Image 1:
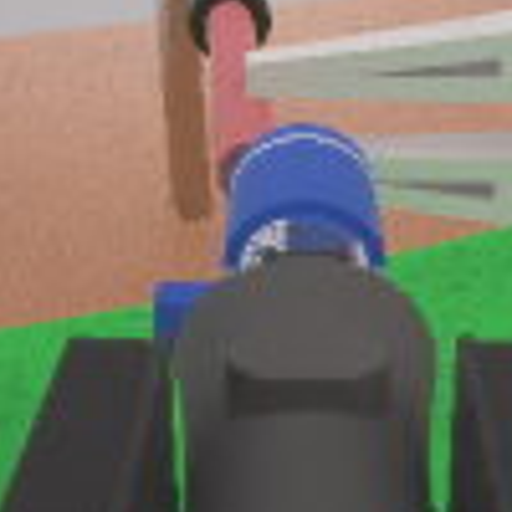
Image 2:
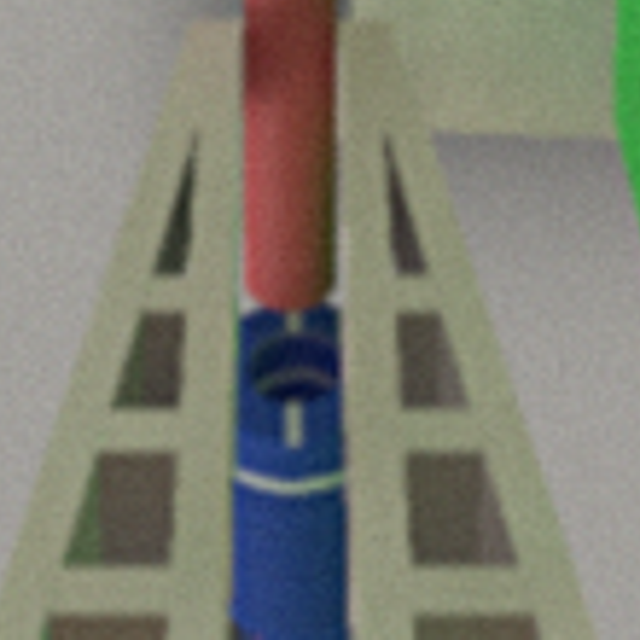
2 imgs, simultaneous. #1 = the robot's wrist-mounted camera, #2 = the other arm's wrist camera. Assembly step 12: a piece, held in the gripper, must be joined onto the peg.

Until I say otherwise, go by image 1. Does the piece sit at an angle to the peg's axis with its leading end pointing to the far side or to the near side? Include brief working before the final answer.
Leading end at [302, 188]
30 mm back along its center line: [305, 362]
If it were straight, that would be at [342, 340]
The difference has a component of 15.2 px to the far side
At about 12.36 px/mm, that's 15.2 / 12.36 = 1.2 mm
Its rear end leans asin(1.2 / 30) = 2° that way, so its leading end points to the near side
Answer: Near side
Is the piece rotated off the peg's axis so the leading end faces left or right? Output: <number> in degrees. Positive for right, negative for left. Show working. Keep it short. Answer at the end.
Leading end at [302, 188]
30 mm back along its center line: [305, 362]
If it were straight, that would be at [342, 340]
The difference has a component of 40.5 px left
At about 14.5 px/mm, that's 40.5 / 14.5 = 2.8 mm
Its rear end leans asin(2.8 / 30) = 5° that way, so its leading end points right
Answer: 5
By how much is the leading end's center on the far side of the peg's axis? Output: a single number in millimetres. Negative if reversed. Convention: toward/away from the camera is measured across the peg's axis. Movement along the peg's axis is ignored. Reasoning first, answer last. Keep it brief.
Image 1: leading end at [302, 188], peg at [250, 174]
Image 2: leading end at [294, 367], peg at [290, 280]
Let g be the gap along the axis, d the offset away from image 1's camera, and s the offset to the right in image 1
s ≈ 4.5 mm
In image 1 it looks 1.9 mm out along the axis: 0.35 g + 0.94 d - 0.05 s = 1.9
In image 2 it looks 5.3 mm out along the axis: 0.81 g + 0.1 d + 0.57 s = 5.3
Solving: g = 3.2 mm, d = 1.1 mm
Answer: 1.1
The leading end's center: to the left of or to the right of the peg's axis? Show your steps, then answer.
Leading end at [302, 188], peg at [250, 174]
Gap along the axis ≈ 3.2 mm
Pushed straight on, it lands at [299, 176]
Its miss has a component of 47.7 px right
Scale that way ≈ 10.66 px/mm
Offset = 47.7 / 10.66 = 4.5 mm
Answer: Right
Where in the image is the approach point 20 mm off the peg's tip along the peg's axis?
[263, 261]
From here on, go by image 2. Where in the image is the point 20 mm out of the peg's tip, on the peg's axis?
[290, 534]
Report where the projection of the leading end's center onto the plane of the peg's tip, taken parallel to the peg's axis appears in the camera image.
[294, 324]
